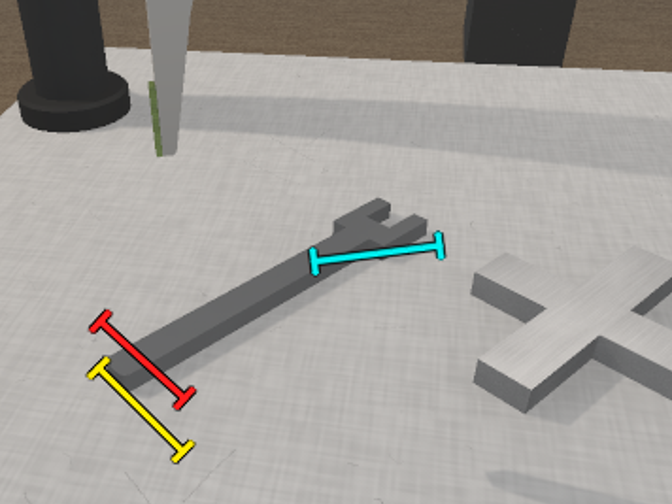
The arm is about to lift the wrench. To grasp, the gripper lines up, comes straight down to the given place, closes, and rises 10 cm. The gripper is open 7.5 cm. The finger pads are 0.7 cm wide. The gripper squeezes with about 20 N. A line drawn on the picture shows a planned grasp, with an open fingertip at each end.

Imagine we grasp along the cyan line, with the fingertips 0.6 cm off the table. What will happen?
A finger hits the wrench on the way in.
